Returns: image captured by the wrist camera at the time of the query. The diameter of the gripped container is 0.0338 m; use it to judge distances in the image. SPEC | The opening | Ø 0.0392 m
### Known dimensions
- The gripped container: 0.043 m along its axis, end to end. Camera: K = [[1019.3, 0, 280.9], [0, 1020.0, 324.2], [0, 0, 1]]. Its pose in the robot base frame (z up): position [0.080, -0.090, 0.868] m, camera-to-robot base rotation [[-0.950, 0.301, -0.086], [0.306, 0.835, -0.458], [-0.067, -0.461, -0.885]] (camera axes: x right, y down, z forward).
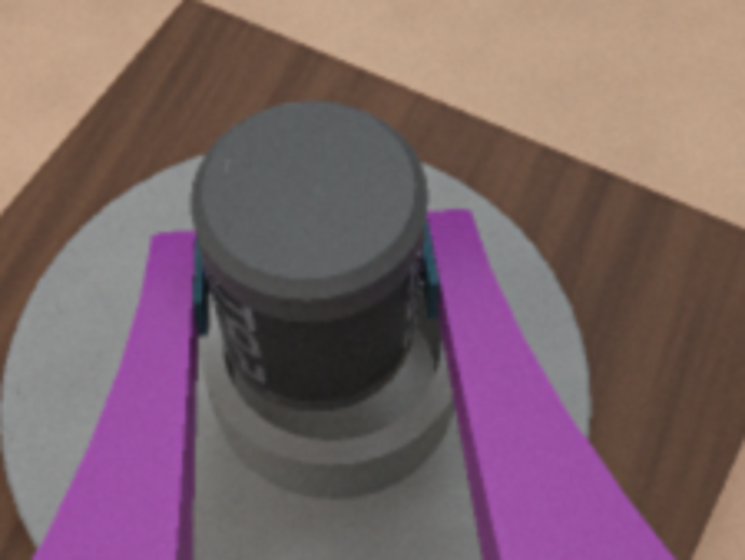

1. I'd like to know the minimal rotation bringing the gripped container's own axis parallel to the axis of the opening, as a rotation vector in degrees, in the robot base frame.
[0, 0, 0]
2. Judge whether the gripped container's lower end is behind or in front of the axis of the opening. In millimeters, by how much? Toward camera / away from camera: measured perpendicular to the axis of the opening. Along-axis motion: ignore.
behind, 1 mm
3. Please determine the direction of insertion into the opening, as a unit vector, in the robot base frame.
[0.00, 0.00, -1.00]
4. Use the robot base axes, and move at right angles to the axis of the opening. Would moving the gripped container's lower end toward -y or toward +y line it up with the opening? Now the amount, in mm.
+y, 1 mm
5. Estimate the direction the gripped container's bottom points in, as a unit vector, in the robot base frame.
[0.00, 0.00, -1.00]
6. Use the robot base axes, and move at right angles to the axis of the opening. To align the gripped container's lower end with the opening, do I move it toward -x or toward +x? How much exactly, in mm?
-x, 2 mm
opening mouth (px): (331, 337)
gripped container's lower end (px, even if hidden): (318, 327)
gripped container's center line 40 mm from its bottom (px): (308, 199)
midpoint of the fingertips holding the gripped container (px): (311, 235)
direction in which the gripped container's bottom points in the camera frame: [0.07, 0.46, 0.88]
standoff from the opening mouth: 2 mm
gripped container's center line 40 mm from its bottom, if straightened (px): (308, 199)
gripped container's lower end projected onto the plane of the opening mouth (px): (318, 334)
